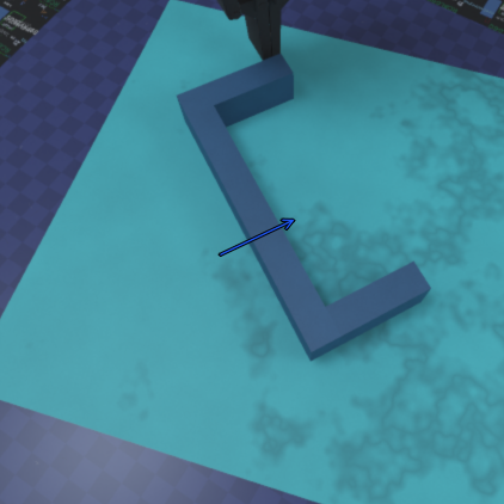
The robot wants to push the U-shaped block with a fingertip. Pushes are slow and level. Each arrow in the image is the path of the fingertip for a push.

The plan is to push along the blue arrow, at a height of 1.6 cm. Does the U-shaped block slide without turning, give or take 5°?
No
